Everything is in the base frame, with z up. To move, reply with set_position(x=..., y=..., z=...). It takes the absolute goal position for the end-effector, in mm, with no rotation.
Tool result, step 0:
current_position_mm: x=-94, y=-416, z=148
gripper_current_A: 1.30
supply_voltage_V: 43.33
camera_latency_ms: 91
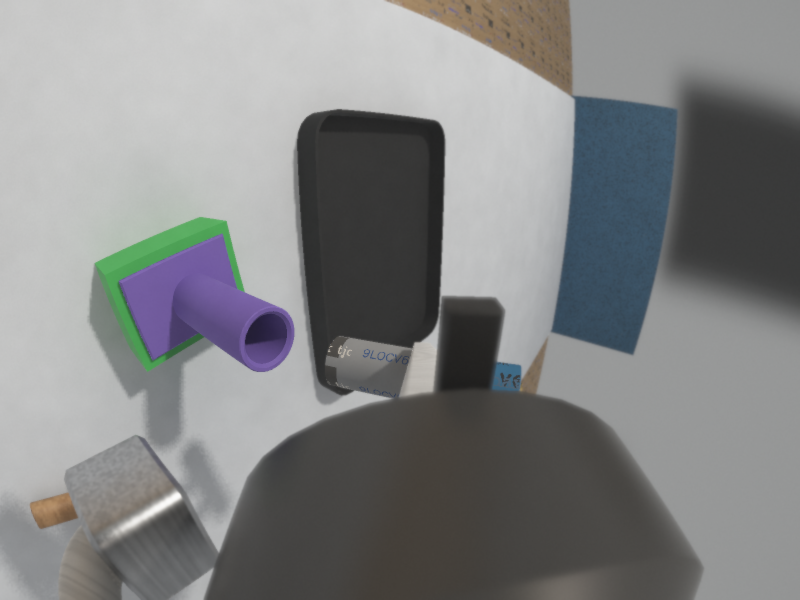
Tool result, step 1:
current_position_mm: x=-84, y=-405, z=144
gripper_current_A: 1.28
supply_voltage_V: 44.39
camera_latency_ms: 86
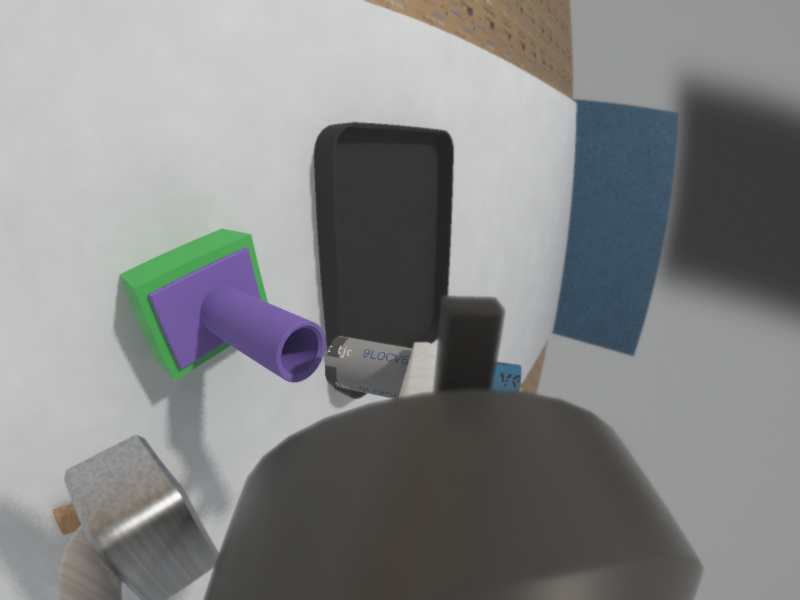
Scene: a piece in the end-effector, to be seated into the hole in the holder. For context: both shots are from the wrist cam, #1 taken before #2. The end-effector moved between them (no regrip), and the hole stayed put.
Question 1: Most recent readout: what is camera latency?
86 ms
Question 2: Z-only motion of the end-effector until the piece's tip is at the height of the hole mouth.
set_position(x=-84, y=-405, z=131)
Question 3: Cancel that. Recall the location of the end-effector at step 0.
x=-94, y=-416, z=148
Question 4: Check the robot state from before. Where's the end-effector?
x=-84, y=-405, z=144
